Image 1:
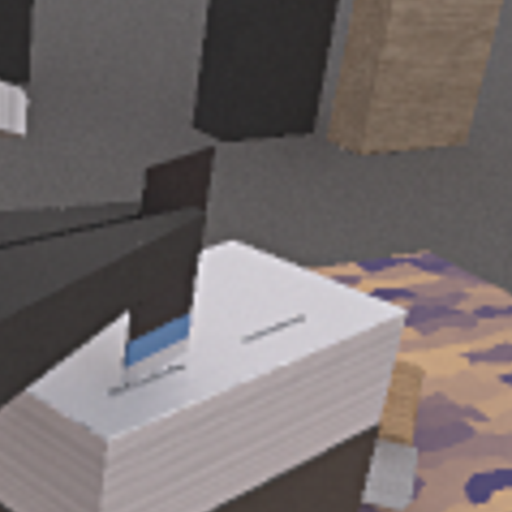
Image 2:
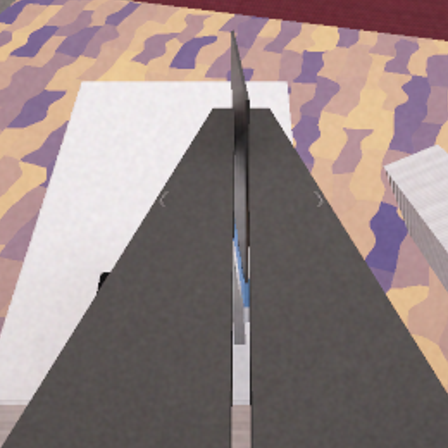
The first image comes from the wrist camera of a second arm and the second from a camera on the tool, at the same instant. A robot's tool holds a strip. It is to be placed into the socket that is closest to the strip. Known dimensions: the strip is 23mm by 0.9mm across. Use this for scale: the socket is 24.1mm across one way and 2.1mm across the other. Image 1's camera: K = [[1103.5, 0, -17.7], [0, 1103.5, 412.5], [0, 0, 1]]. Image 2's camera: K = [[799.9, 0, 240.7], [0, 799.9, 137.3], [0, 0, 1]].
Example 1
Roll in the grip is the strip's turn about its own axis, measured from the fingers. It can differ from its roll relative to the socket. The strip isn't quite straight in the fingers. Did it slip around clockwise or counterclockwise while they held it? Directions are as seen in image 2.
It slipped around counterclockwise, 6 degrees.

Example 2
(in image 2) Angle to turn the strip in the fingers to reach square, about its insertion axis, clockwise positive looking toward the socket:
+6°

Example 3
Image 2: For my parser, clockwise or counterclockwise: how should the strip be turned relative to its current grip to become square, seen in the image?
clockwise

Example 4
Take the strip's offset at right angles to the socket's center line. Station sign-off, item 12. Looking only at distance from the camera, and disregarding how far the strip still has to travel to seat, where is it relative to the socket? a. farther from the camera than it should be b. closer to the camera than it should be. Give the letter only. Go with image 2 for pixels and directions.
a

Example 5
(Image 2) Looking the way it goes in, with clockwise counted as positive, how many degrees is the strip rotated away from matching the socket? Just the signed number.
-6

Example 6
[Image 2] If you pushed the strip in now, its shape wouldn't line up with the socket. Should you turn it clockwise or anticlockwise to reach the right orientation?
Turn it clockwise.
